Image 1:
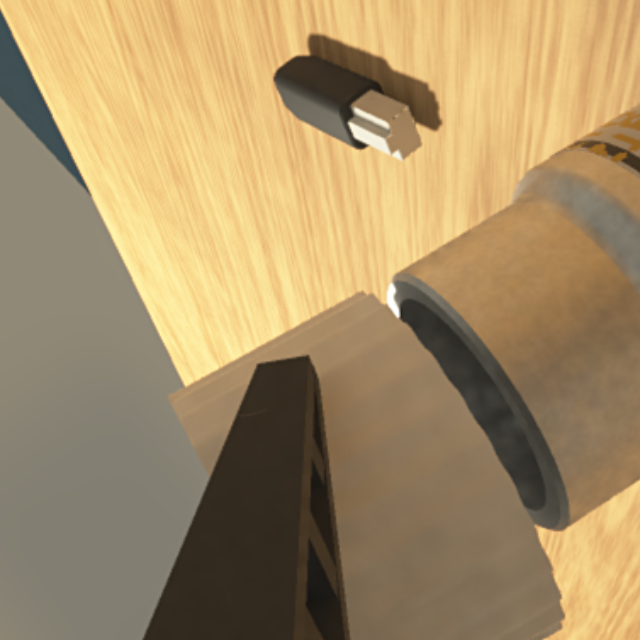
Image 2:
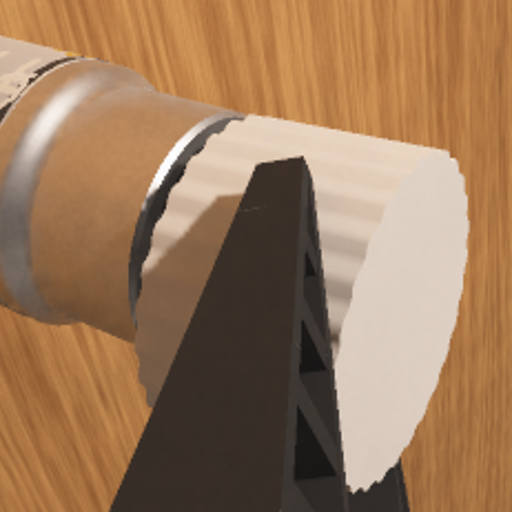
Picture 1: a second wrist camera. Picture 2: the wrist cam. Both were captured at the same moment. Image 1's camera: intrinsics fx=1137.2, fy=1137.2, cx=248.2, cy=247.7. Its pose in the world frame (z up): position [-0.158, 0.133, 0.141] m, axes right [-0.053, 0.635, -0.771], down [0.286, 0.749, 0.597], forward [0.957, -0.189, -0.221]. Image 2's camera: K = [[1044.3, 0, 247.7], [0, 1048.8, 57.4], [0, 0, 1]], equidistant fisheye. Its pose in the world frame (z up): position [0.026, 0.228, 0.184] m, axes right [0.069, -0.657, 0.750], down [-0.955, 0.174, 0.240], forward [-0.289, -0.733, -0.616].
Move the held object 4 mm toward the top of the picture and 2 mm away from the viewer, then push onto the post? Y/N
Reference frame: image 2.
No. Swing the held object's rear end 3° toward the bottom of the picture, pivoting on its leading end. Then make that move, and guide it straight on.
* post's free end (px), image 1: x=468, y=404
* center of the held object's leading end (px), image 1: x=451, y=456
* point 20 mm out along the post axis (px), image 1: x=314, y=500
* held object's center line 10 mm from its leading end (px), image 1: x=370, y=502
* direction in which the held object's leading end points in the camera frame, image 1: [0.88, -0.47, 0.12]
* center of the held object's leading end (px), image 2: x=230, y=276
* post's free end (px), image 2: x=213, y=238
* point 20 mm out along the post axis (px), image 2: x=351, y=282
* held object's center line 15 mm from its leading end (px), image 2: x=340, y=306
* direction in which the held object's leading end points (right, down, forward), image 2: [-0.86, -0.14, 0.49]
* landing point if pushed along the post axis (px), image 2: x=195, y=264
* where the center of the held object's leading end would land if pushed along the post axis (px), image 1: x=491, y=430
